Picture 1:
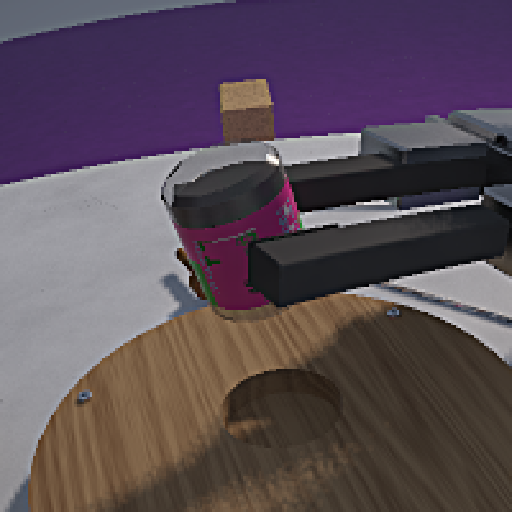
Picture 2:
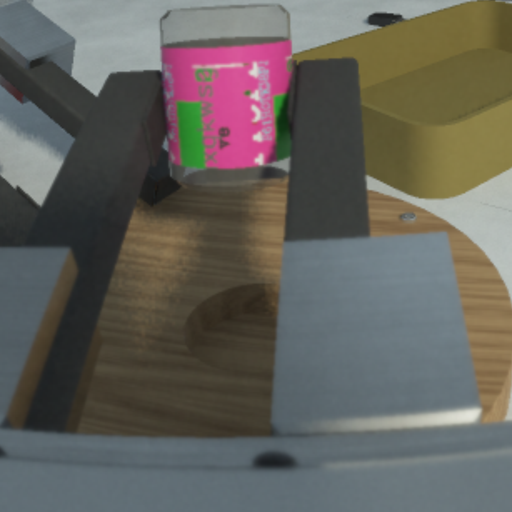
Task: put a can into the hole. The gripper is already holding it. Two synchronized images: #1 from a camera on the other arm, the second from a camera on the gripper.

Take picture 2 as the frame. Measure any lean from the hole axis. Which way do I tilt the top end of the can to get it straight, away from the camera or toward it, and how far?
Toward the camera, 12.6 degrees
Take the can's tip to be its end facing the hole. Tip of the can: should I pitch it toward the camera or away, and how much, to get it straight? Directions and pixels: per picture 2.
Away, 12.6°
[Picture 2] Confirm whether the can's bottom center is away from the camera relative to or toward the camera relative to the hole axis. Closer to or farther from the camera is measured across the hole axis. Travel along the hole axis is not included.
Away
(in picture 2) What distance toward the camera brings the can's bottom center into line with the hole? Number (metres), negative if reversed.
0.002
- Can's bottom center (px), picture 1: [264, 289]
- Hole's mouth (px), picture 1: [281, 405]
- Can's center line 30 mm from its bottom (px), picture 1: [227, 194]
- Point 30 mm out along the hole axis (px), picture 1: [272, 321]
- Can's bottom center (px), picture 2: [234, 177]
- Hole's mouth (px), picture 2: [255, 324]
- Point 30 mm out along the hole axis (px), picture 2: [240, 222]
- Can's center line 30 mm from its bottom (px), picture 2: [225, 44]
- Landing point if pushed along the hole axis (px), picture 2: [255, 320]
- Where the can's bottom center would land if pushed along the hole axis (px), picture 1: [277, 408]
